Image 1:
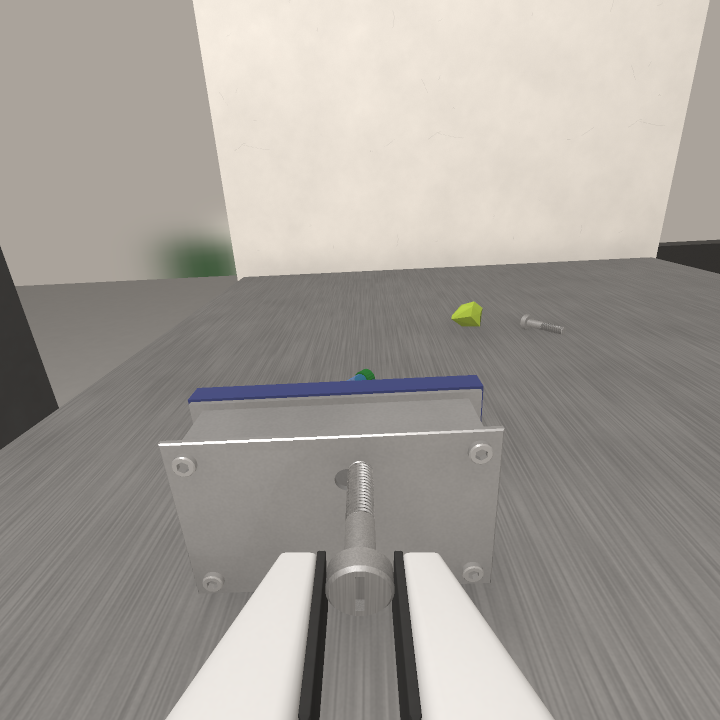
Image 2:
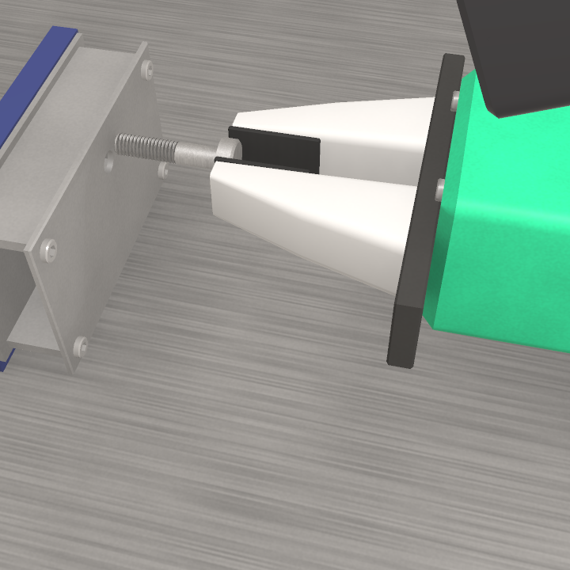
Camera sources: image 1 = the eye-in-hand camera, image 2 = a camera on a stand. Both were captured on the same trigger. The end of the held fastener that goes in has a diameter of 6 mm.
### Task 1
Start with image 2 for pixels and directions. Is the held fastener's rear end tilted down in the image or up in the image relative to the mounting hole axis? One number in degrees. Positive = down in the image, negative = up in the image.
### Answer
0
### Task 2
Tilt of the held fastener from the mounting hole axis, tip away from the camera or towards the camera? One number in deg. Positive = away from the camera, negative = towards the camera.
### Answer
0
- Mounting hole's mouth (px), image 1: (347, 479)
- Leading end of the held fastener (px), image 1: (360, 470)
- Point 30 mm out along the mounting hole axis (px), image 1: (342, 589)
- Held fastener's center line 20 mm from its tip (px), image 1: (360, 536)
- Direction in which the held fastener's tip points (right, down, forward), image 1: [0.00, -0.38, 0.92]
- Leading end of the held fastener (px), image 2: (118, 143)
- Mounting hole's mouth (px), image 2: (108, 162)
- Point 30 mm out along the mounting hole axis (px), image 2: (218, 179)
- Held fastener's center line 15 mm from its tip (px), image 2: (172, 151)
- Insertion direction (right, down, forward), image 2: [-0.97, -0.16, 0.16]
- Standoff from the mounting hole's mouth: 2.1 mm
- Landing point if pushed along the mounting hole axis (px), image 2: (110, 142)
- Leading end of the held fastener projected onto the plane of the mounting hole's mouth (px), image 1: (360, 465)
